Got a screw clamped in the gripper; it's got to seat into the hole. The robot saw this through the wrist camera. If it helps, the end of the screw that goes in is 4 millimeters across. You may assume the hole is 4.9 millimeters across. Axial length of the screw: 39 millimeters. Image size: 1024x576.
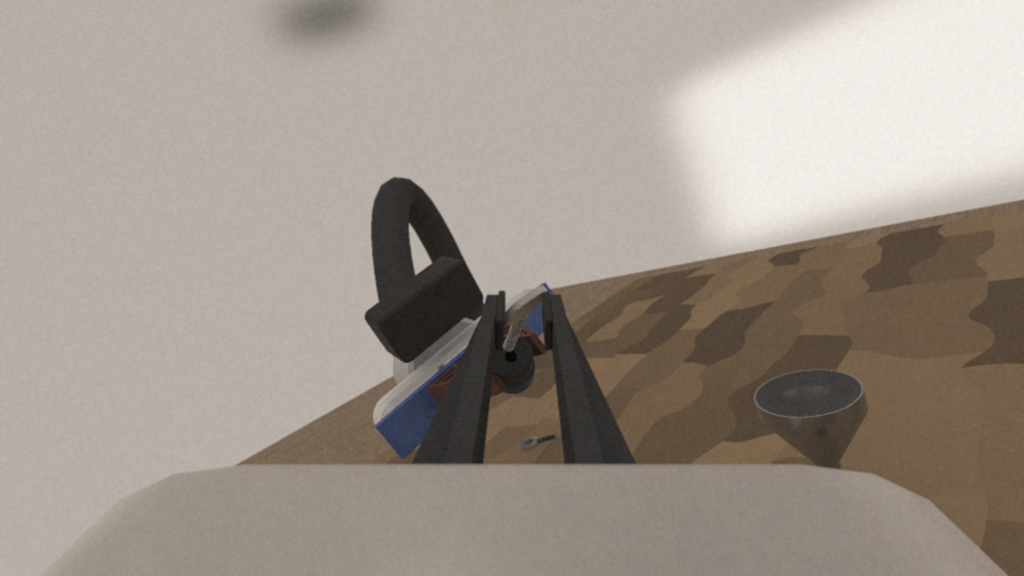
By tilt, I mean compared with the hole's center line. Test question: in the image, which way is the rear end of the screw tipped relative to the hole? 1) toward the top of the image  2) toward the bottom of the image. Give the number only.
1

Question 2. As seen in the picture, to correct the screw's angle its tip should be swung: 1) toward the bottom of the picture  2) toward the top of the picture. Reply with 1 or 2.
2

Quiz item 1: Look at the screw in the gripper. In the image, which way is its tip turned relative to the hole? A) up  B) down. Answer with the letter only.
B

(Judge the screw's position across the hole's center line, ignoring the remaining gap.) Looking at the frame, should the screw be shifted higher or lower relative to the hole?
Higher

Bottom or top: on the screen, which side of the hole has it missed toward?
bottom

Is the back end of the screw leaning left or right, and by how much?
Right, 11.0°

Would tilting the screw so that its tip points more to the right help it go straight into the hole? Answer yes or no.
yes
